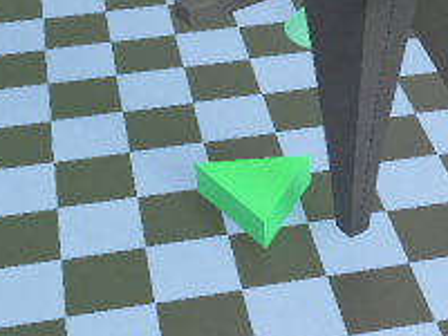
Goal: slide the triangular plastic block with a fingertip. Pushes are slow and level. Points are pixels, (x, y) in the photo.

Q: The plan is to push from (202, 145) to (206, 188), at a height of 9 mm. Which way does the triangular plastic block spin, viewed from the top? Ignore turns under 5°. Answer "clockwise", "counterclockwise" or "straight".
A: counterclockwise
